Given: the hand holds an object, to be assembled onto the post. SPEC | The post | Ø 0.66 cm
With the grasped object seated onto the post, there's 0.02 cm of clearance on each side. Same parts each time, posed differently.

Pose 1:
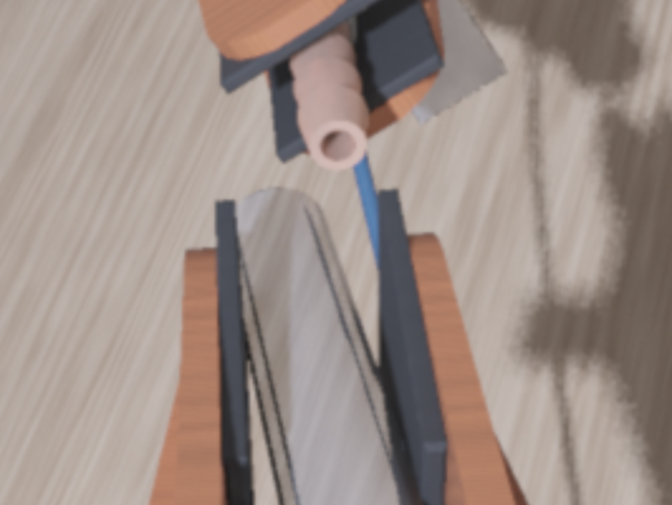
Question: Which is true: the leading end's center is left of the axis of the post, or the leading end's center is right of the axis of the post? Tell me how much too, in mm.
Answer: 6.6 mm left

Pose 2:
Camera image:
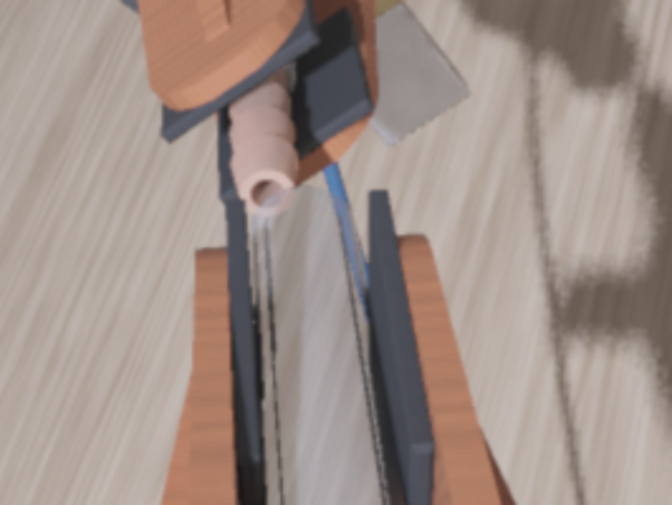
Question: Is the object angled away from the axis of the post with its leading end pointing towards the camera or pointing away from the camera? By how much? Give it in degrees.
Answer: 1° away
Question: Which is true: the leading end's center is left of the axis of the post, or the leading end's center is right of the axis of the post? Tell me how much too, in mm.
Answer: 2.9 mm right

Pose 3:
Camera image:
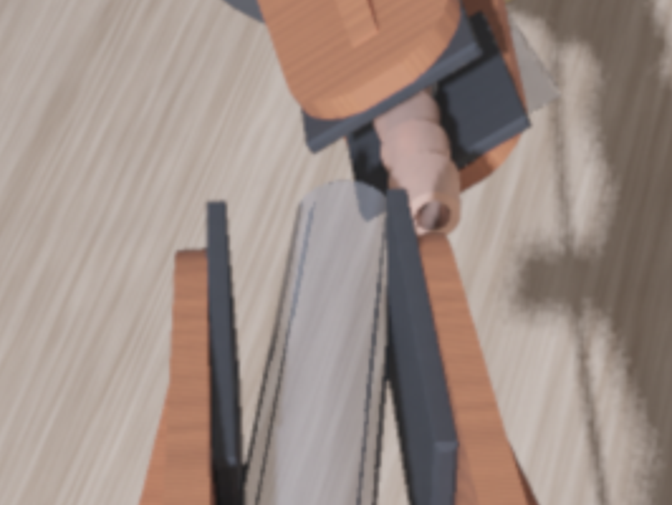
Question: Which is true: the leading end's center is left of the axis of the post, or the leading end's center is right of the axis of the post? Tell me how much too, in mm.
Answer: 7.6 mm left

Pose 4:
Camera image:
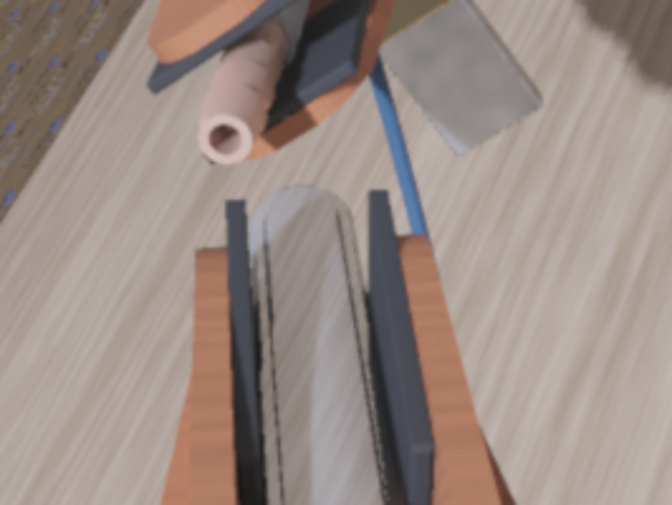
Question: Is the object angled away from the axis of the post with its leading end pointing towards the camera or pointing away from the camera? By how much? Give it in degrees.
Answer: 1° towards
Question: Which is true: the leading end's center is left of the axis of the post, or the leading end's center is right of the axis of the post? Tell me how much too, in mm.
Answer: 8.9 mm right

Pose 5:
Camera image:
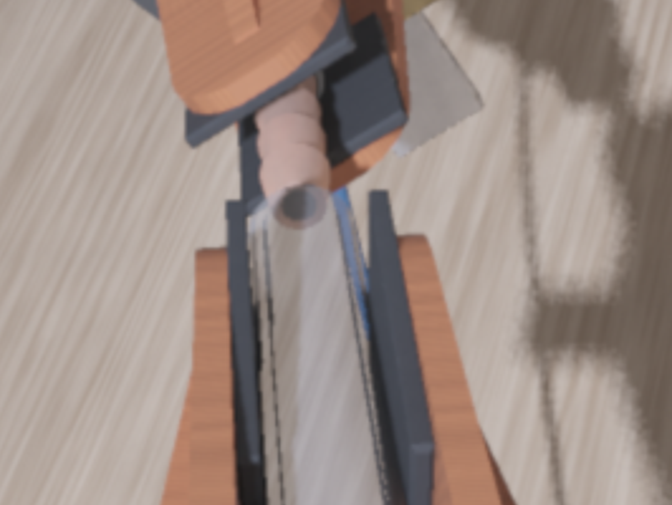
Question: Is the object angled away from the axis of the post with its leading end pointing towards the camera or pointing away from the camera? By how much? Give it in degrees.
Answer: 0°
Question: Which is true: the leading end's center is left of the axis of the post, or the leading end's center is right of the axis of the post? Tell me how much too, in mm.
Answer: 0.0 mm

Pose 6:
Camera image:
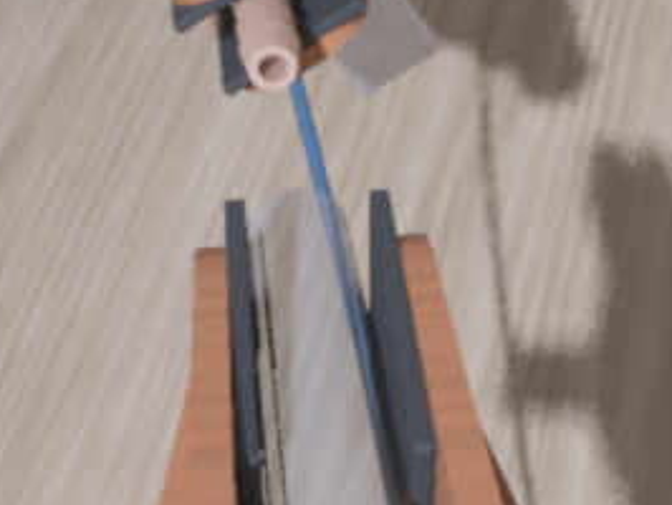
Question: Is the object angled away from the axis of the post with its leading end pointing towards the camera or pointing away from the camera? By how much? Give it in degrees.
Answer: 0°

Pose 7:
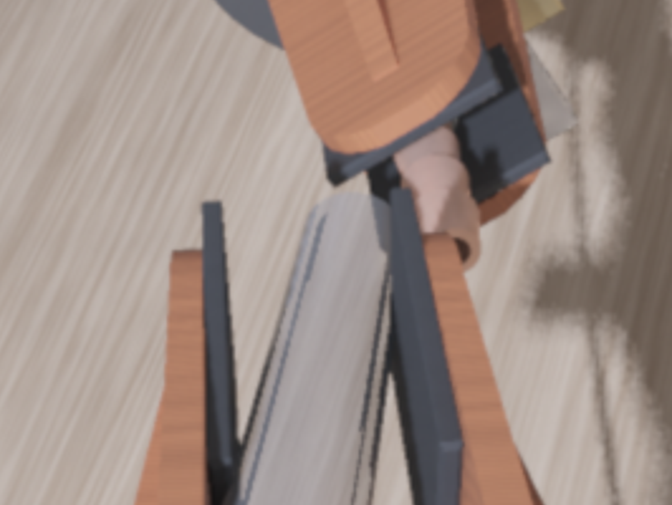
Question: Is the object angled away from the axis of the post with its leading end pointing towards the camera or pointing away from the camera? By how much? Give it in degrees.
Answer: 8° away
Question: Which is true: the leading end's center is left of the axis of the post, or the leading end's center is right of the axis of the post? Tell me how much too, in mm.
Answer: 8.3 mm left

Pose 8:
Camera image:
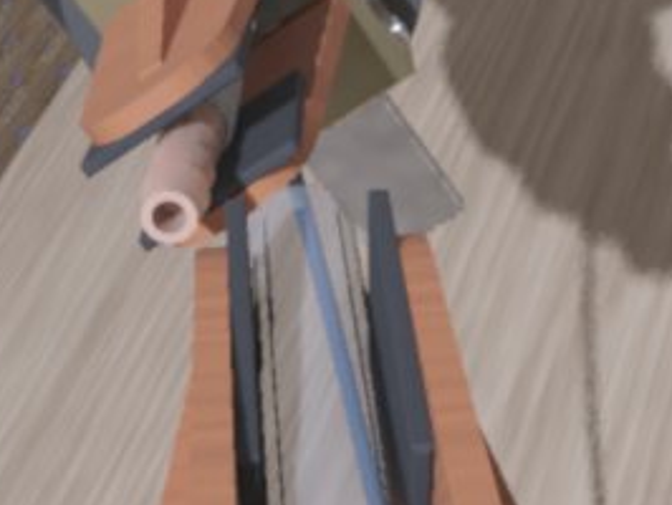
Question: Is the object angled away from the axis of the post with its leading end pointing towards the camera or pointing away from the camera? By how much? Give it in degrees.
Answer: 8° towards
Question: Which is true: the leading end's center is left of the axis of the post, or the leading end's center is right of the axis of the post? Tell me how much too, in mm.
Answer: 11.9 mm right
